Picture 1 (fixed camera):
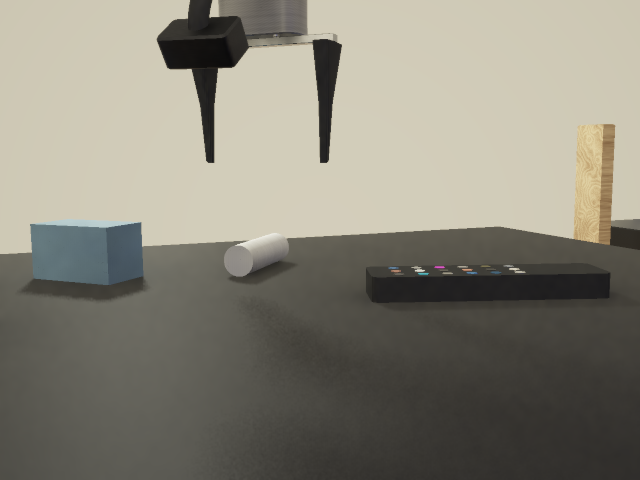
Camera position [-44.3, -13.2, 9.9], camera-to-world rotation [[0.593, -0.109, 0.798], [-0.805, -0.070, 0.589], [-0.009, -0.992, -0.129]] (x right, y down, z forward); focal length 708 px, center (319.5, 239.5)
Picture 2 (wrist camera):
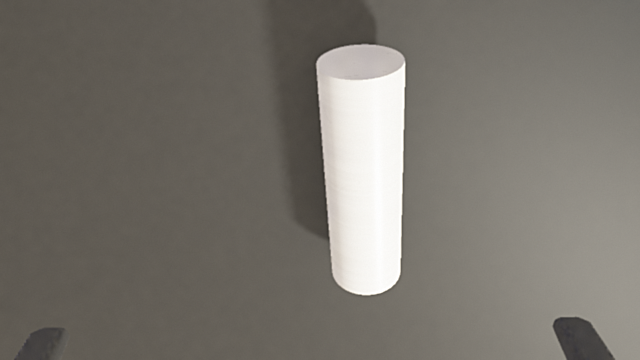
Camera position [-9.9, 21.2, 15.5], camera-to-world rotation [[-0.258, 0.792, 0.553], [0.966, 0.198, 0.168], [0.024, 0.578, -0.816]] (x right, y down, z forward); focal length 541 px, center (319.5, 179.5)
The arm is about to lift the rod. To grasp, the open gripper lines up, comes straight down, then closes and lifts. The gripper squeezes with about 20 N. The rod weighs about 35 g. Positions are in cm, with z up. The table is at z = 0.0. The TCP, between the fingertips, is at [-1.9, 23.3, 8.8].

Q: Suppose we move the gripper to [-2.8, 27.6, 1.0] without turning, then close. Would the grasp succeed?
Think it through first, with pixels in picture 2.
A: Open fingertips: [300, 135] and [594, 131]
Their height above the table: 1.0 cm
Way in: clear.
The fingers overlap it by 1.4 cm from their tips.
Width at the pads: 2.4 cm
Once gripped, the pads press on it about 10° from head-on.
Weight: about 35 g
Center of mass: [363, 179], 1.6 cm horizontally from the middle of where it's gripped
The pads can hold that.
Answer: Yes
